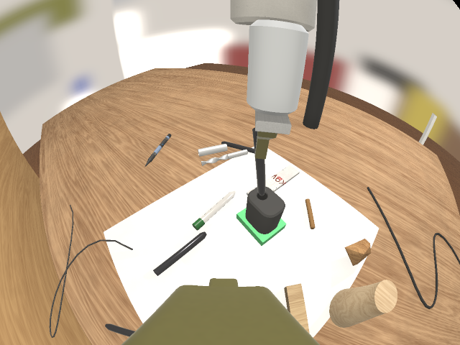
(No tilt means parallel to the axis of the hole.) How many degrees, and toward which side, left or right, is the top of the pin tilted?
8.8 degrees, left
